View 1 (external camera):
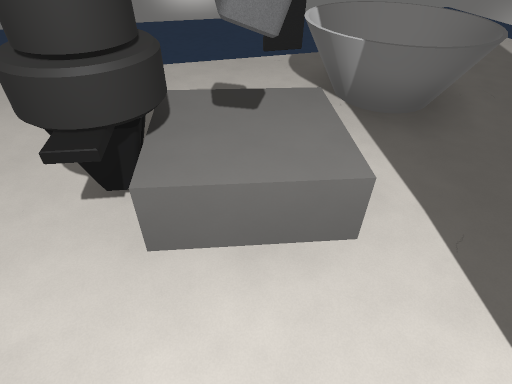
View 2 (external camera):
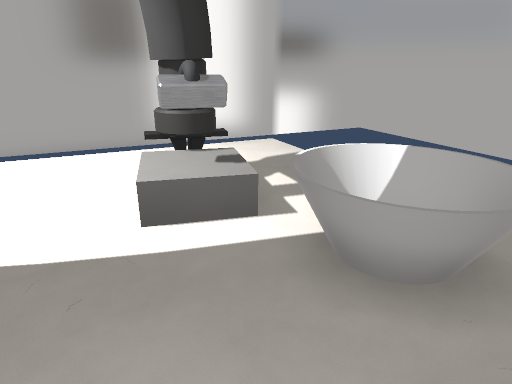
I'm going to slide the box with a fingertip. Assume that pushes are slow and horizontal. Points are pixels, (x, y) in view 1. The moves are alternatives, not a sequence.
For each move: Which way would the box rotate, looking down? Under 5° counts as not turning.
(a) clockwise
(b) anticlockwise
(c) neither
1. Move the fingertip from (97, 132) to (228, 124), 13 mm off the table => a
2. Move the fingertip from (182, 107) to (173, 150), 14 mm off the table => b
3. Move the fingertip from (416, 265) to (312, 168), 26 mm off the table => b
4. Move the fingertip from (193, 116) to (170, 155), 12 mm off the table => b
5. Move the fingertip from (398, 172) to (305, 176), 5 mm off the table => c
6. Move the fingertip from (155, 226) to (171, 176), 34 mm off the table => a
